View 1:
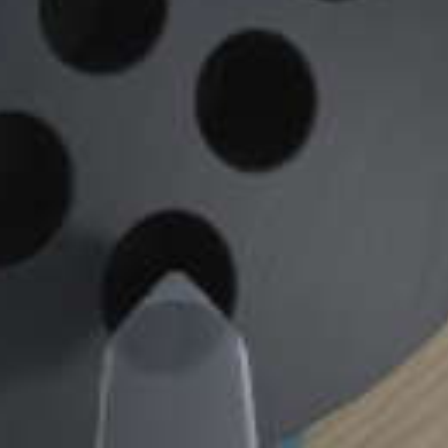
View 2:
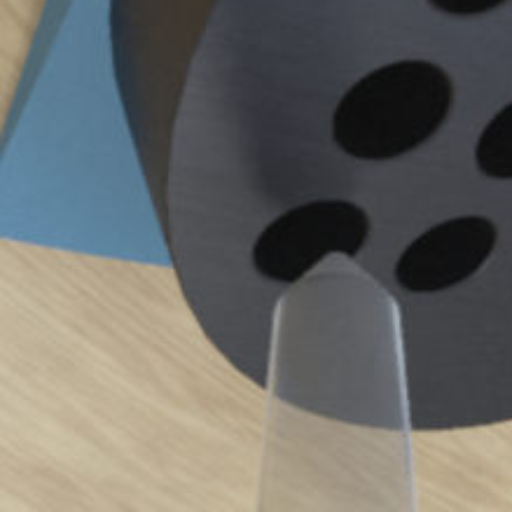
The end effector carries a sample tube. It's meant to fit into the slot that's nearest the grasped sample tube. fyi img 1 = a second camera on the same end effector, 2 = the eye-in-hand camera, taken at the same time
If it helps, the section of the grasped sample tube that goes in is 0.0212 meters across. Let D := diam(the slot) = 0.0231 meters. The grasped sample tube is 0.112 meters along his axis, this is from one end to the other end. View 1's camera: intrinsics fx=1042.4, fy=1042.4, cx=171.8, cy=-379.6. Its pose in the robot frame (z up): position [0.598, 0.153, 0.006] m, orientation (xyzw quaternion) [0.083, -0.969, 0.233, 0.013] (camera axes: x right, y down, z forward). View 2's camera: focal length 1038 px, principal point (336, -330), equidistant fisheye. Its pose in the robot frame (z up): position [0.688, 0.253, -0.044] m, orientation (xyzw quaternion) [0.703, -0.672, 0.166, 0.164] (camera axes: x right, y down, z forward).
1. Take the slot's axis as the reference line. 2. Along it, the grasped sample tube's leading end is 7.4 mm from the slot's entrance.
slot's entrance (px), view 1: (170, 290)
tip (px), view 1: (175, 288)
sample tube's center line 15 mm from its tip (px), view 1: (176, 352)
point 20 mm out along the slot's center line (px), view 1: (209, 325)
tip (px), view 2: (336, 263)
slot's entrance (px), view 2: (312, 245)
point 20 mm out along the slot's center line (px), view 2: (350, 318)
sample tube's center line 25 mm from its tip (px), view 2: (336, 341)
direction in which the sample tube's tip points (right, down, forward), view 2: [0.00, 0.00, 1.00]
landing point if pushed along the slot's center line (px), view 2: (323, 237)
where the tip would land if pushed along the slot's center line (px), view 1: (162, 276)
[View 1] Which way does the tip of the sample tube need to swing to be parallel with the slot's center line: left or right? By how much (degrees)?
16.3 degrees left
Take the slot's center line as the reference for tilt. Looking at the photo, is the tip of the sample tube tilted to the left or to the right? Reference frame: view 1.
To the right.
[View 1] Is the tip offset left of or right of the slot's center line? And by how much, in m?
0.001 m left
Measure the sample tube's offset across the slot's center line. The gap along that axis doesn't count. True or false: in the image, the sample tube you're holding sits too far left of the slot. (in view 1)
True
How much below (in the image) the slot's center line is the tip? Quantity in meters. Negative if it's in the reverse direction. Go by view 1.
-0.002
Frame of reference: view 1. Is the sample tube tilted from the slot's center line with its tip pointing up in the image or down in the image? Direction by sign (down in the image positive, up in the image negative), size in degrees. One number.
-19.1
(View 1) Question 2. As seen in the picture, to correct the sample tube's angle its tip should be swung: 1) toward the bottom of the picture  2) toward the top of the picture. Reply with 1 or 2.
1
